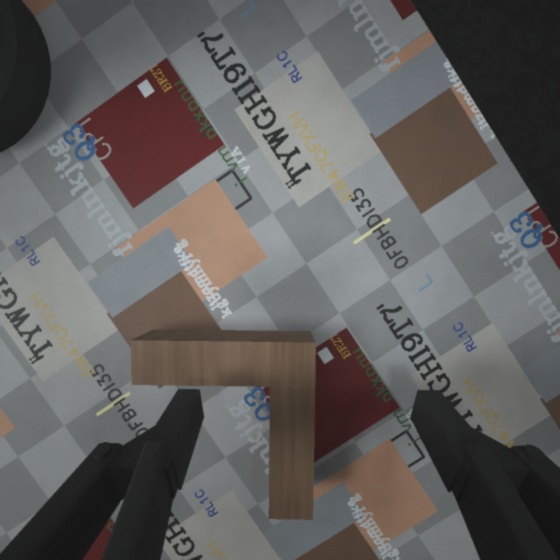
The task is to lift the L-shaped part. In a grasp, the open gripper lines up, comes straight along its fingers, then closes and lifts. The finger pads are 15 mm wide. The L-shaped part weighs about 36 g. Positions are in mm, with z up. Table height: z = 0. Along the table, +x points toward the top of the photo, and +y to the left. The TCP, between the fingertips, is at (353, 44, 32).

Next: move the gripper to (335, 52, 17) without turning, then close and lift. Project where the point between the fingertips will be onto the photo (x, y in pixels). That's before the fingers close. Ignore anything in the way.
(286, 425)

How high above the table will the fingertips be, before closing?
17 mm

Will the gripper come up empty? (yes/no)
no
